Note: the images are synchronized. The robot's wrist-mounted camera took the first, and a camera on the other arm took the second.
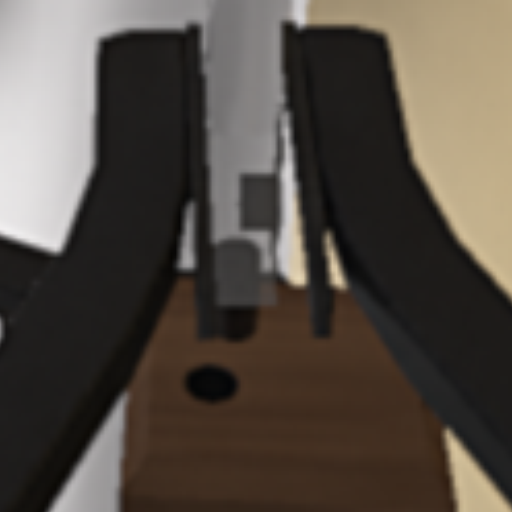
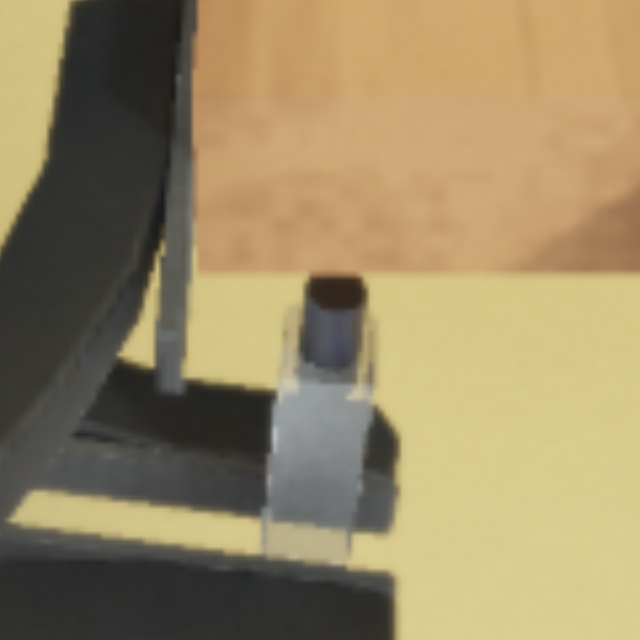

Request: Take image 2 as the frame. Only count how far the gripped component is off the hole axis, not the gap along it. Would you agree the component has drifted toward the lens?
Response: No

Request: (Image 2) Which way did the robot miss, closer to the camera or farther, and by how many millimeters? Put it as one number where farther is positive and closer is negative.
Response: +1.7 mm

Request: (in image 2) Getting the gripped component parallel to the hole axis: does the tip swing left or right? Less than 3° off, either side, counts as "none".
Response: Left

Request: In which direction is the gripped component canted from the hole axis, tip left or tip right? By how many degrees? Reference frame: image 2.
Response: Right, 5°
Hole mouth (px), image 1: (211, 383)
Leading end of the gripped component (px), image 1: (234, 325)
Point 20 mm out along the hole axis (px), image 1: (219, 208)
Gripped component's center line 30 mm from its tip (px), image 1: (246, 59)
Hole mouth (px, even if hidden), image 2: (383, 208)
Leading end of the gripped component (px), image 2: (336, 288)
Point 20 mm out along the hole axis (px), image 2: (379, 413)
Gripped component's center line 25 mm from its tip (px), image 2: (307, 527)
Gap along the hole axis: 9.5 mm
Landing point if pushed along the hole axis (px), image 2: (337, 189)
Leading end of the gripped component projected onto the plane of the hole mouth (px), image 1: (229, 407)
